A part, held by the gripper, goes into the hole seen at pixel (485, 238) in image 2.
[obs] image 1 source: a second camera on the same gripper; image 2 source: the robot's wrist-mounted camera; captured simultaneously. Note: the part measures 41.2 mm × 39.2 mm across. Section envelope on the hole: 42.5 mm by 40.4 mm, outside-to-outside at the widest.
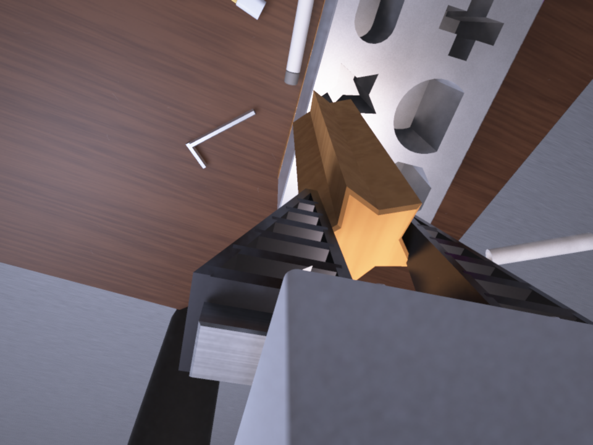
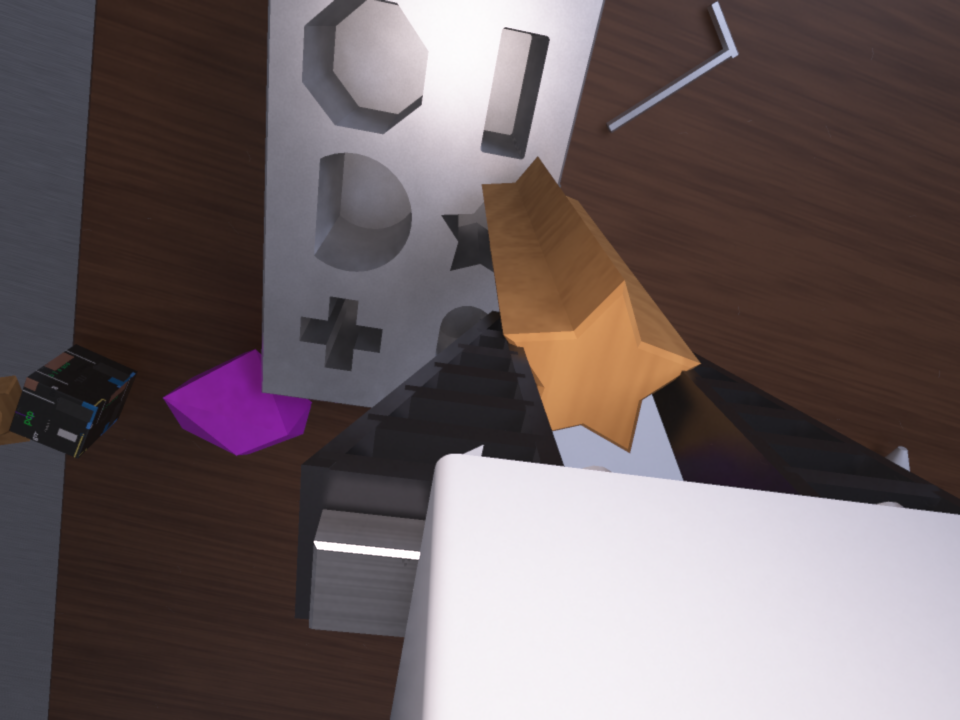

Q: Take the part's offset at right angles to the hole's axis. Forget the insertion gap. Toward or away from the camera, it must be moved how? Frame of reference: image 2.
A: Away from the camera
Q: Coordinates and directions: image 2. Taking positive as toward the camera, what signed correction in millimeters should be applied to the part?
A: -10.8 mm
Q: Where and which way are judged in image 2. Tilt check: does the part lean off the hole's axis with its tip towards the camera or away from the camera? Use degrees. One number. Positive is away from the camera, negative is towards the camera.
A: 1
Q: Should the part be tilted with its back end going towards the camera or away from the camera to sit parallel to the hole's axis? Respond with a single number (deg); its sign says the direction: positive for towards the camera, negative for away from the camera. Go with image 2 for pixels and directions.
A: -1
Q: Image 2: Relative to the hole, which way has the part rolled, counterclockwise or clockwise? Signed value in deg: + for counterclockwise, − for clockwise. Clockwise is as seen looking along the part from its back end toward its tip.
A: 1
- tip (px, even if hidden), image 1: [324, 119]
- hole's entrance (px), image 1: [350, 96]
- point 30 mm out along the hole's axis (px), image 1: [358, 105]
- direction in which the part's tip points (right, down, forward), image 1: [-0.03, -0.51, 0.86]
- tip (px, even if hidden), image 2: [526, 207]
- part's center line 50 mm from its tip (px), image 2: [540, 242]
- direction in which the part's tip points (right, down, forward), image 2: [-0.02, -0.46, 0.89]
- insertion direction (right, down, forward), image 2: [-0.02, -0.48, 0.88]
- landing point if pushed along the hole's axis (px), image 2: [524, 203]
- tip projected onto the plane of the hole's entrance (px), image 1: [323, 117]
